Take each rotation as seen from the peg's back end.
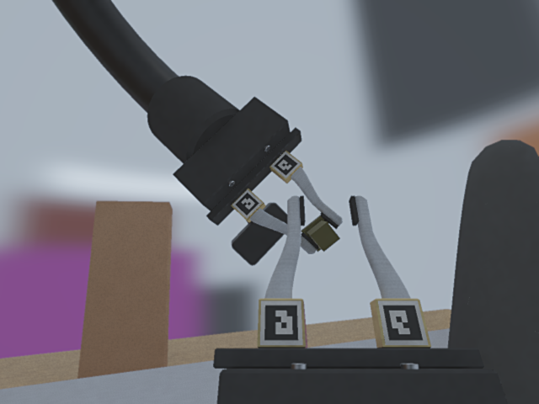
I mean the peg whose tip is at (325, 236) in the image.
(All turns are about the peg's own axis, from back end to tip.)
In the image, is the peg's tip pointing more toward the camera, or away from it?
Toward
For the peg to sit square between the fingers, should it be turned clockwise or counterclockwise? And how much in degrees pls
Clockwise, 7°
